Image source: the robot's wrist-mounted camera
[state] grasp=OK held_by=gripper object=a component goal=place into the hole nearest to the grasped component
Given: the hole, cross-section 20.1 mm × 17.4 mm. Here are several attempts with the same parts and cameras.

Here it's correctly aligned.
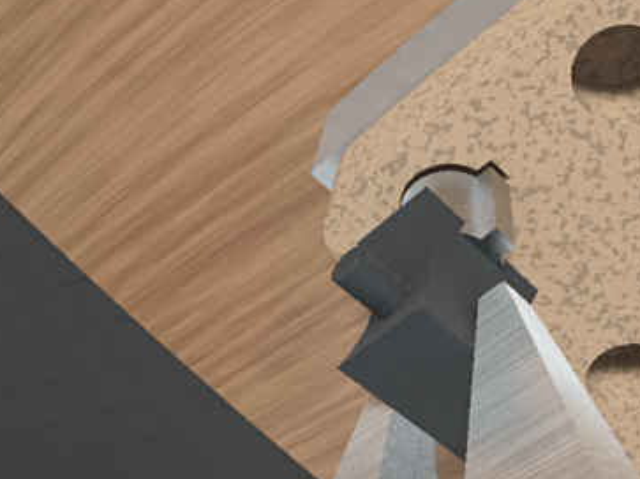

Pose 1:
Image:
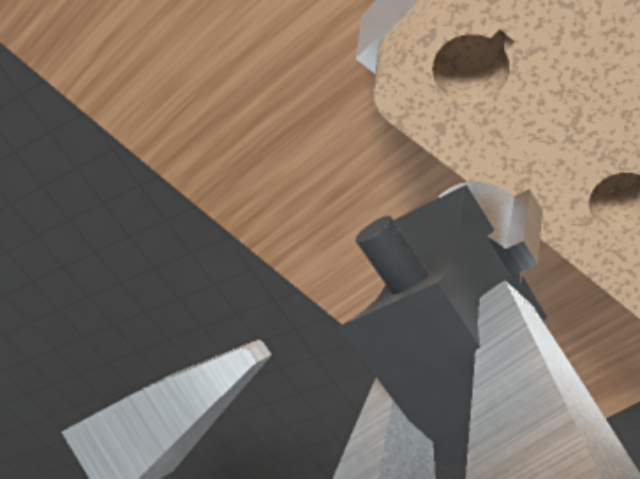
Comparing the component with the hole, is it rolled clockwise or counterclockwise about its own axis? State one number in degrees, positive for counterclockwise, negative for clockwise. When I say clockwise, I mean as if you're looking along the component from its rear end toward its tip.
-15

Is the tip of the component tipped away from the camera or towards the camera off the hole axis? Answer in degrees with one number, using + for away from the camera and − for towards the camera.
+11

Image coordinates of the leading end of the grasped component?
(478, 224)

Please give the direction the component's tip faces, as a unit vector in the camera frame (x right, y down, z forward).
[0.14, -0.59, 0.80]

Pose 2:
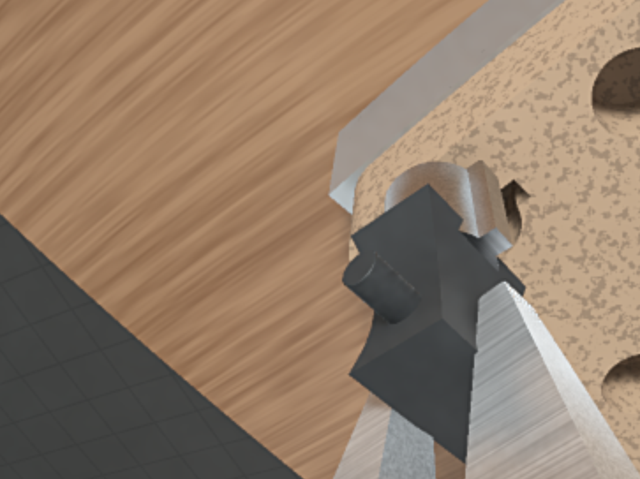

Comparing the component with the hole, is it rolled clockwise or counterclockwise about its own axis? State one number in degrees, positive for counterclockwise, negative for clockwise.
-6

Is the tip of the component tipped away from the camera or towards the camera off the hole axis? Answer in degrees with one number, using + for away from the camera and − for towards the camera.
-5

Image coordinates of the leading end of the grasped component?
(434, 201)

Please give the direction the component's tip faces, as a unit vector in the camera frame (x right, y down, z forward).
[-0.08, -0.72, 0.69]

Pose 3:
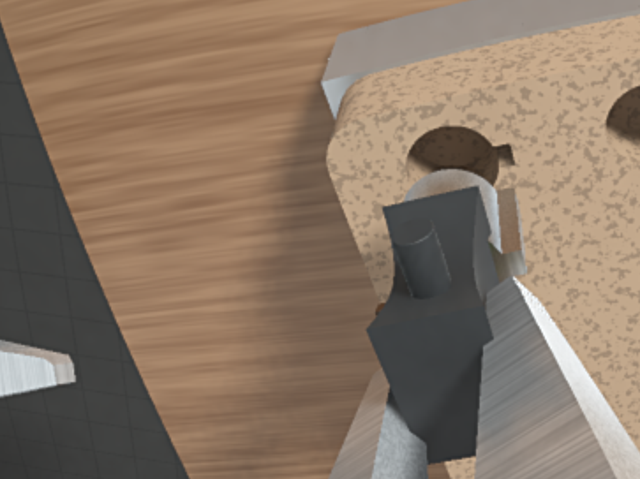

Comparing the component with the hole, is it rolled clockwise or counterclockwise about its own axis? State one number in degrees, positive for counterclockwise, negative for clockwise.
0

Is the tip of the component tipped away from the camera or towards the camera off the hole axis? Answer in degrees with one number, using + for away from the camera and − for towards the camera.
0

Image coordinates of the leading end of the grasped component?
(452, 210)

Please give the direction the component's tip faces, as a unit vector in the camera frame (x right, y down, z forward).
[0.00, -0.67, 0.75]

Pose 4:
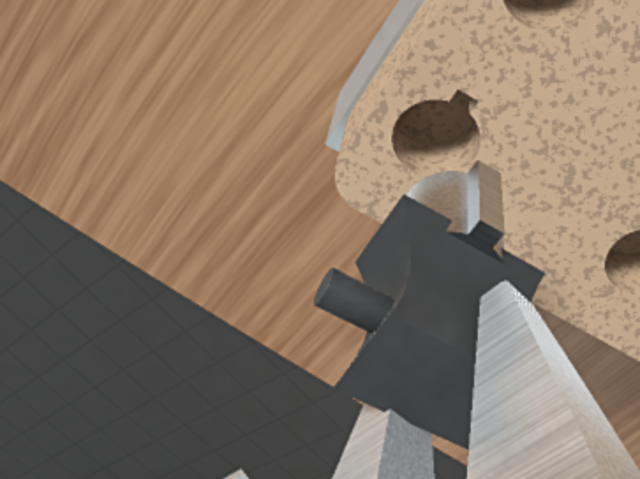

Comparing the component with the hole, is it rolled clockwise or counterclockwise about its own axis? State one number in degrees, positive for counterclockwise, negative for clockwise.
0

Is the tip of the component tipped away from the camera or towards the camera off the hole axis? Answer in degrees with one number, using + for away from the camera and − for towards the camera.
0

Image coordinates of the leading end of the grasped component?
(452, 212)

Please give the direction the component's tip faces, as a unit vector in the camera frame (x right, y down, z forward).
[0.01, -0.67, 0.74]

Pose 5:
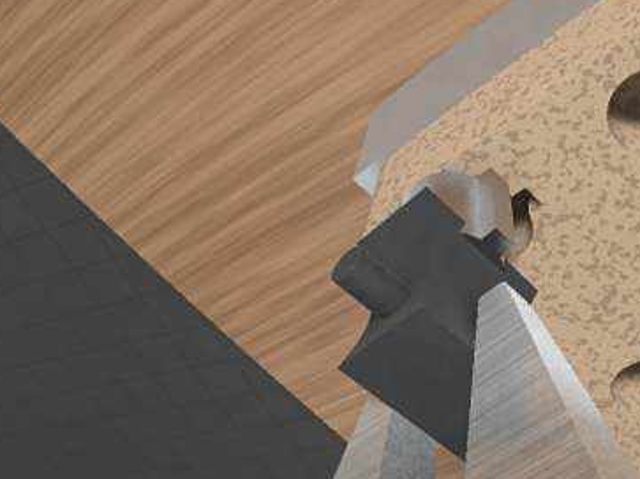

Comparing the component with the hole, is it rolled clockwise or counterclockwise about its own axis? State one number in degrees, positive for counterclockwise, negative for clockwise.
0

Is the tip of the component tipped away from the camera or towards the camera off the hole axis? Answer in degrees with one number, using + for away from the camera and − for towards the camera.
+5

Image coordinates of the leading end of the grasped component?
(449, 212)

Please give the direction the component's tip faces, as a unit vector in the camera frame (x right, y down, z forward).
[0.00, -0.67, 0.75]

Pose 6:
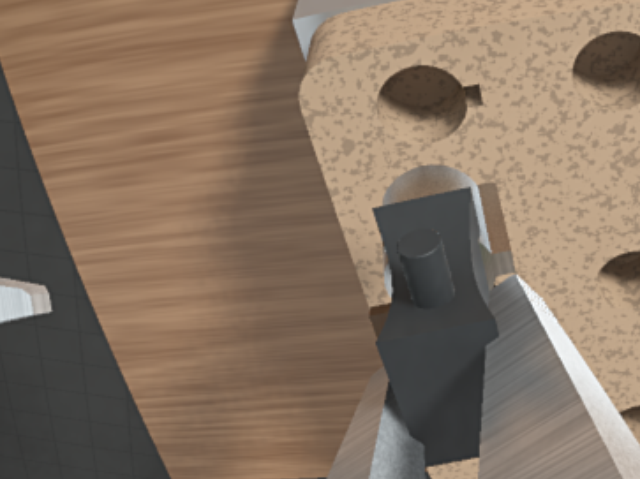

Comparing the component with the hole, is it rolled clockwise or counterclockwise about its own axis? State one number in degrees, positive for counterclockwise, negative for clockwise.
0

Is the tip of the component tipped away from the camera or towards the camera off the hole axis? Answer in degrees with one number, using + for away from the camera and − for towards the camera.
0

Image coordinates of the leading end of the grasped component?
(431, 205)

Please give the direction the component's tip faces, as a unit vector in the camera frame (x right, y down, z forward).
[-0.09, -0.71, 0.70]
